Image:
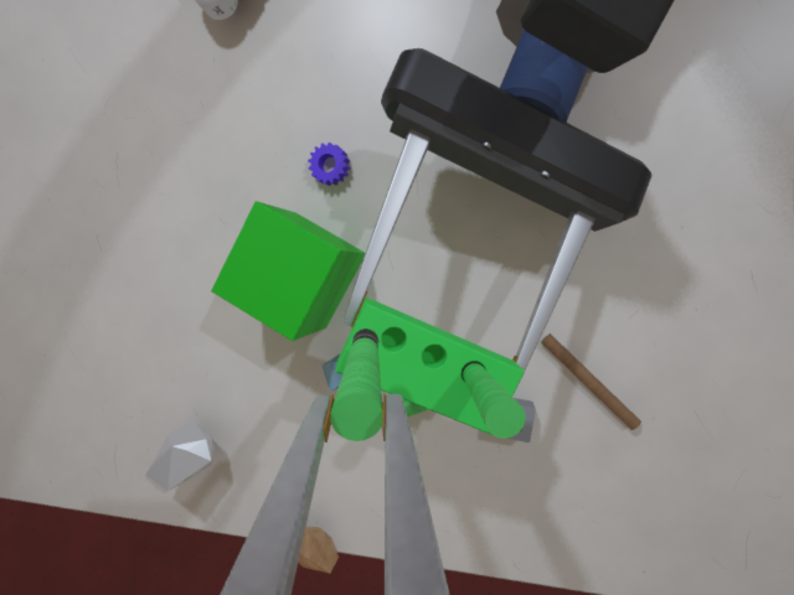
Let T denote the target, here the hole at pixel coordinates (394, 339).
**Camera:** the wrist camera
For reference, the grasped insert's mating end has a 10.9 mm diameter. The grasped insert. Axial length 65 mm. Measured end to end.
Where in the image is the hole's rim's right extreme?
(406, 339)
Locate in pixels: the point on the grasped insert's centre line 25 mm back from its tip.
(363, 363)
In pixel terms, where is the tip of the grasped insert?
(365, 340)
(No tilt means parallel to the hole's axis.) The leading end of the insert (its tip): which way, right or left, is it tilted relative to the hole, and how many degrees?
Right, 2°
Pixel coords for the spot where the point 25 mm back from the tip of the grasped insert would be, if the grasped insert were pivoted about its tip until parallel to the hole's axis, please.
(365, 357)
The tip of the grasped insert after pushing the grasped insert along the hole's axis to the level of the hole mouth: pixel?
(365, 327)
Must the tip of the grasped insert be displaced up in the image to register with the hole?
No
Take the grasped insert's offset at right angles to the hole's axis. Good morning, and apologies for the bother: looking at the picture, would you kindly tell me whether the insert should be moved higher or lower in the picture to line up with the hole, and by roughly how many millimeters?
Lower, by 6.4 mm
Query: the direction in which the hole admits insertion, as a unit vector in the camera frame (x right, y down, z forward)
[-0.07, -0.18, 0.98]
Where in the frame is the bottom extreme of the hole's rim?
(394, 352)
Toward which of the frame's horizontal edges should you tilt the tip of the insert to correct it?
Toward the bottom edge
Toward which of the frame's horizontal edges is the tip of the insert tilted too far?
Toward the top edge
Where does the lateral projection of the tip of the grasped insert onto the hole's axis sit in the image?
(397, 354)
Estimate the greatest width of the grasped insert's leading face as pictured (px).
24
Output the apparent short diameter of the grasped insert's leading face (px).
23
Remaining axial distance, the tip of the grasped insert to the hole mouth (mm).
Unclear from nearly end-on: roughly 10 to 34 mm. A side view would help.
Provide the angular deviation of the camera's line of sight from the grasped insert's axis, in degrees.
20
